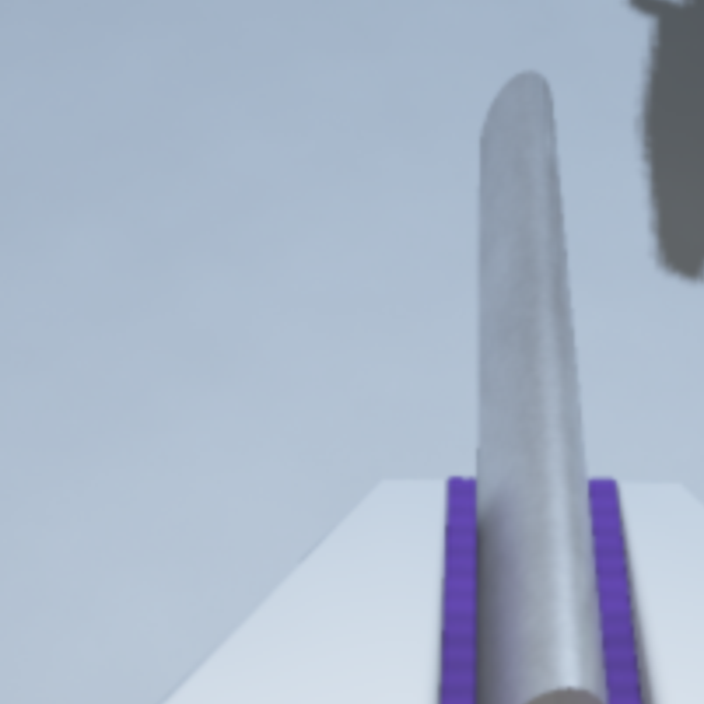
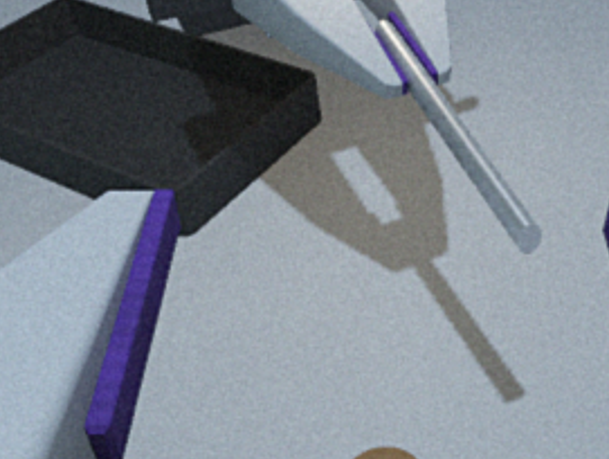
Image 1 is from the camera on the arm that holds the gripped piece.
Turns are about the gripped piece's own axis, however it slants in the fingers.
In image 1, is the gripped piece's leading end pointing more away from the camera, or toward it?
Away
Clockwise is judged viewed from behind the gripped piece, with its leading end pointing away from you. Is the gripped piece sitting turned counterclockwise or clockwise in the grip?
Clockwise
